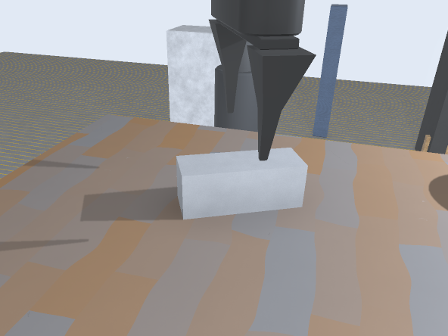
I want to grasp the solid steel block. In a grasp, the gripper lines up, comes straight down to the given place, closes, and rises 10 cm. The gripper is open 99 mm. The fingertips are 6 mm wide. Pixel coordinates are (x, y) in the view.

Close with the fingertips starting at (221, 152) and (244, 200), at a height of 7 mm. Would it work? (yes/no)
no
